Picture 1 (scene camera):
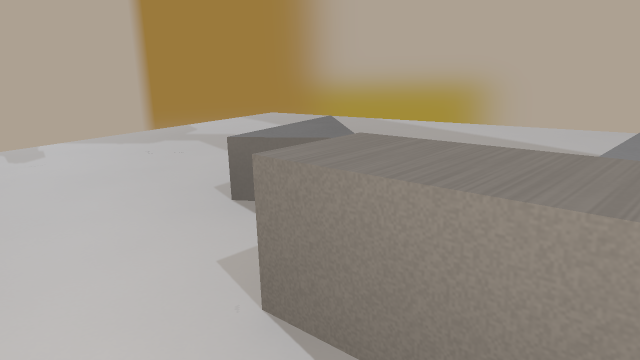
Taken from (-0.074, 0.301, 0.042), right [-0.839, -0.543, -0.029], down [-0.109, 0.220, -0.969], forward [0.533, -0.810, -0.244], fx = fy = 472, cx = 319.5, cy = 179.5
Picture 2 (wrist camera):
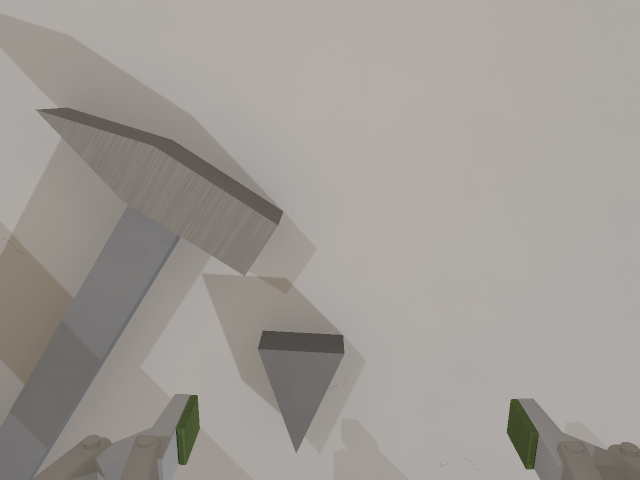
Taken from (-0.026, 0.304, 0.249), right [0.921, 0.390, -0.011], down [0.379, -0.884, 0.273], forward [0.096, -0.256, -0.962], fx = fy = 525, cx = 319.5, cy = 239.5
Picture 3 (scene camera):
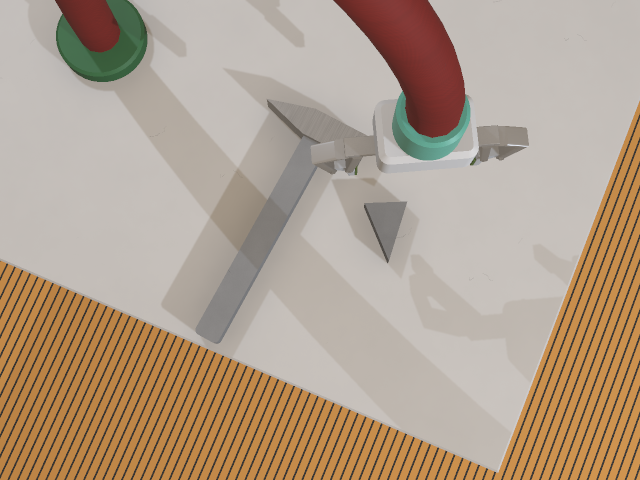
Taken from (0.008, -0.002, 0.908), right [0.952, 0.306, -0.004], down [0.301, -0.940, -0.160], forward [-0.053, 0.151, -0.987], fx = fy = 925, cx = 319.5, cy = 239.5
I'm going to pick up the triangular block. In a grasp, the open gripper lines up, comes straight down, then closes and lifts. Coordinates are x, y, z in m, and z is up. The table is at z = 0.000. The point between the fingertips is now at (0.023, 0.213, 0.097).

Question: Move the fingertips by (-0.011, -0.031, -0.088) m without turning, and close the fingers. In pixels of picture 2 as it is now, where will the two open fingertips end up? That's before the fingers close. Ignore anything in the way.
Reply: (199, 350) and (401, 353)

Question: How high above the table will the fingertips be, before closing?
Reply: 0.009 m

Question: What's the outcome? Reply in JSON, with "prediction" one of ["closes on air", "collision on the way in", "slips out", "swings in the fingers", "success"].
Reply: {"prediction": "success"}

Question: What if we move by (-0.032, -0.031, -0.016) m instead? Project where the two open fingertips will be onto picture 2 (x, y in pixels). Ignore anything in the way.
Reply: (99, 423) and (375, 426)
